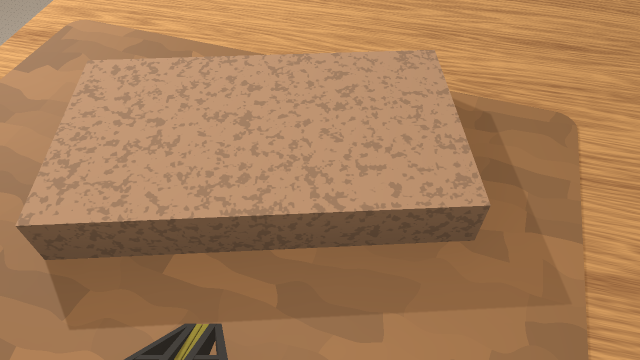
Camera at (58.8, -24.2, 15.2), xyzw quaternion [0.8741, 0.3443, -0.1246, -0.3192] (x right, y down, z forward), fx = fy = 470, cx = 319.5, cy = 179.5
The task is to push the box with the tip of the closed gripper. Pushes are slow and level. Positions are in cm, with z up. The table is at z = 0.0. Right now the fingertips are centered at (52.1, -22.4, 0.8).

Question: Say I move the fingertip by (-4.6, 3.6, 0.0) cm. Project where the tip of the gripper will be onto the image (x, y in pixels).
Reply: (204, 187)

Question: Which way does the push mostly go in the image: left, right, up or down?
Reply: up

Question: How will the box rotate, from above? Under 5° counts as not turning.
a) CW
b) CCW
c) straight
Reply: a
